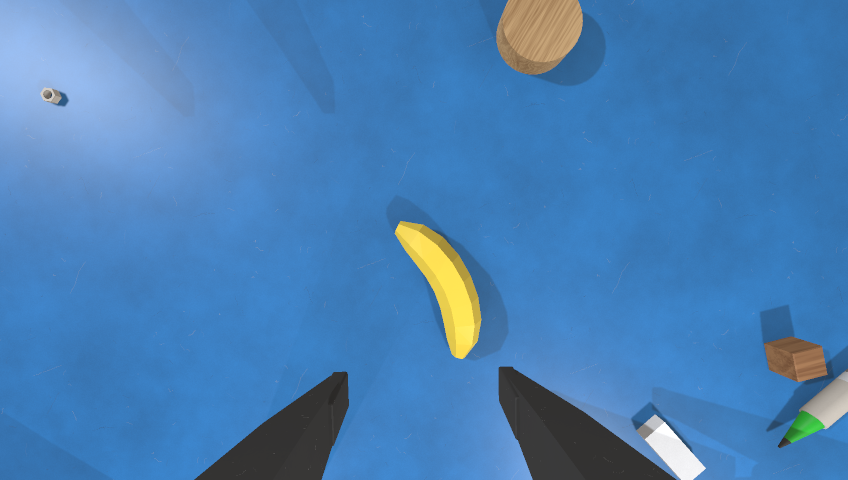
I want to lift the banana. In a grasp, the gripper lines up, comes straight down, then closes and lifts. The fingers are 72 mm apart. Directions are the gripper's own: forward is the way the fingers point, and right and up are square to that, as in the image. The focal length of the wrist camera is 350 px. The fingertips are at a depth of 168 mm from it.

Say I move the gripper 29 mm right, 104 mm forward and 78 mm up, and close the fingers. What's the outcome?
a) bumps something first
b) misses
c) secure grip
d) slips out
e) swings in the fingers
a

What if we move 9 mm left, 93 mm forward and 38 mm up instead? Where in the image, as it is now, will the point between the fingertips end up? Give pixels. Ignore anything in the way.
(408, 277)

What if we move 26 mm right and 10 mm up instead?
(476, 364)

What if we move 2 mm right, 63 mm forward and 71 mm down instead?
(427, 445)

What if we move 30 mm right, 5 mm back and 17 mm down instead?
(487, 424)
